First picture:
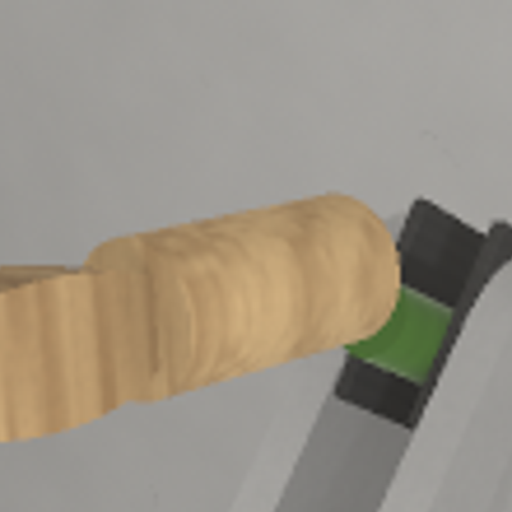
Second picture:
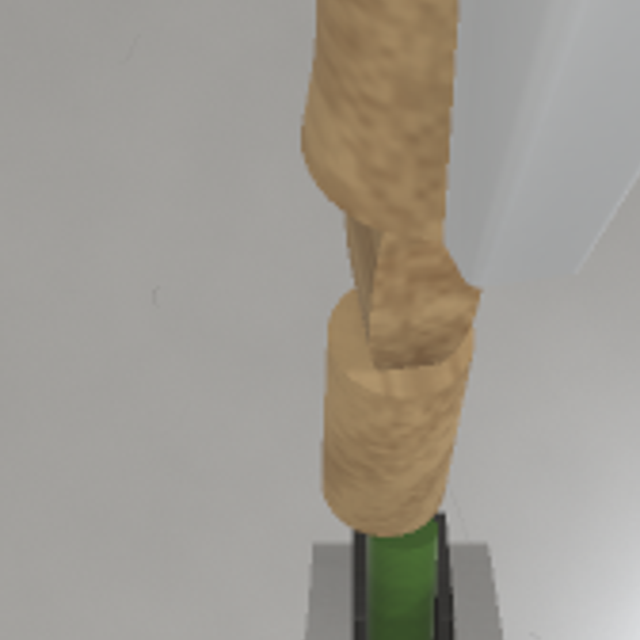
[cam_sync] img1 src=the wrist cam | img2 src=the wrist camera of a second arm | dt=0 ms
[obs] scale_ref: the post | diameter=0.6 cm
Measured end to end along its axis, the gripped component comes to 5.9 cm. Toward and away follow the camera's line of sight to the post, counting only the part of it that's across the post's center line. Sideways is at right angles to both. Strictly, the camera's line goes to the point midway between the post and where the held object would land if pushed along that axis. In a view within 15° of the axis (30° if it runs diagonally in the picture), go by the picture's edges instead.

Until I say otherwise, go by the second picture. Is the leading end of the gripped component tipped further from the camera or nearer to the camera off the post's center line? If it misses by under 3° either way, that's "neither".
Further
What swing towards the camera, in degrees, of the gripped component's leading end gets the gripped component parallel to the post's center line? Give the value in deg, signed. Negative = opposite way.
25
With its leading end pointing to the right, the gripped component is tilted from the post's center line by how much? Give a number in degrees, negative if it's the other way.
-3
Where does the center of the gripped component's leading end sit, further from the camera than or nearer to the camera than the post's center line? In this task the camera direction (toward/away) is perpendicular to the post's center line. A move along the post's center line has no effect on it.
Further
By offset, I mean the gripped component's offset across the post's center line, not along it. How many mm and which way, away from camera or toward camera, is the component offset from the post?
2.4 mm away from the camera.
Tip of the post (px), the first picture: [371, 317]
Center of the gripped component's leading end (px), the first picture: [342, 267]
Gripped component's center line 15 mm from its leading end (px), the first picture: [196, 304]
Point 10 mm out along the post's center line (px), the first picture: [289, 279]
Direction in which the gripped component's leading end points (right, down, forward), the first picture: [0.73, -0.22, 0.65]
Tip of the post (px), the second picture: [403, 529]
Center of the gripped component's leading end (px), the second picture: [383, 483]
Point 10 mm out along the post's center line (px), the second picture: [406, 428]
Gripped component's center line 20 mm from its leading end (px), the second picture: [400, 342]
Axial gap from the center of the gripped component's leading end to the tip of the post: 3.0 mm
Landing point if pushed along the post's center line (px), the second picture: [382, 512]
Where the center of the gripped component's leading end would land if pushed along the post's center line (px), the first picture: [365, 279]
